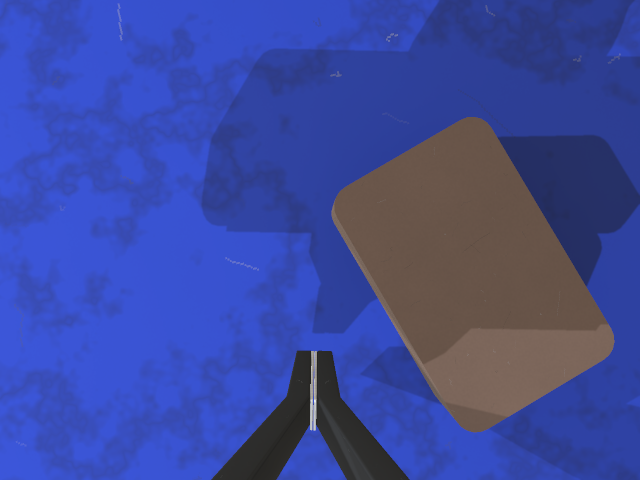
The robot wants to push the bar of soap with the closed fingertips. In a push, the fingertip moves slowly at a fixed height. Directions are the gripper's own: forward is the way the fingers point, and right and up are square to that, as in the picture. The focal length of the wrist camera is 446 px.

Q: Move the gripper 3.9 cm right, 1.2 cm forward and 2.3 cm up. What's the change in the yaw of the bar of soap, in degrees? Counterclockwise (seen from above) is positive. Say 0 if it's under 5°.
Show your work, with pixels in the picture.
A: The push goes from [314, 365] to [431, 290].
In the picture, it goes mostly right.
The center of mass is at [460, 271].
The push's line passes through the center of mass.
Pushing right, through the center of mass, slides it with almost no turn.
Answer: 0
